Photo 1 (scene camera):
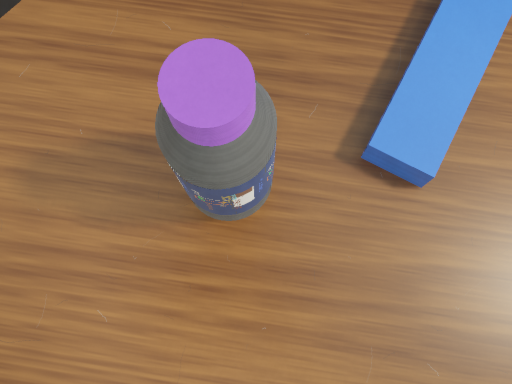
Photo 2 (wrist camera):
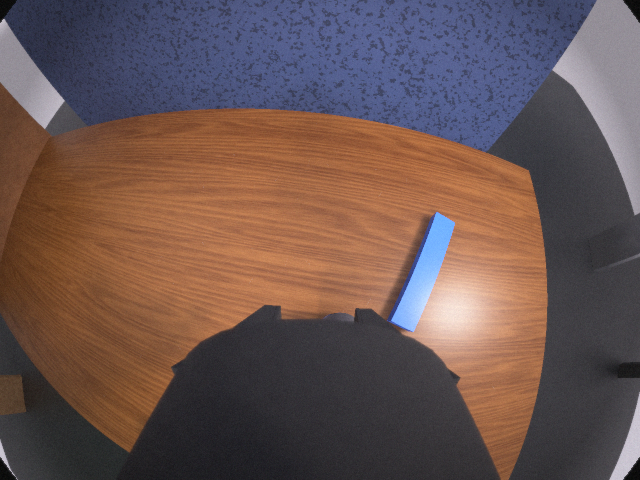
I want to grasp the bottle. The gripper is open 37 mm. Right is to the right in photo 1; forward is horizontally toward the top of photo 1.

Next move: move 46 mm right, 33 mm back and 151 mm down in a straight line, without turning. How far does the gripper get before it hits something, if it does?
About 92 mm
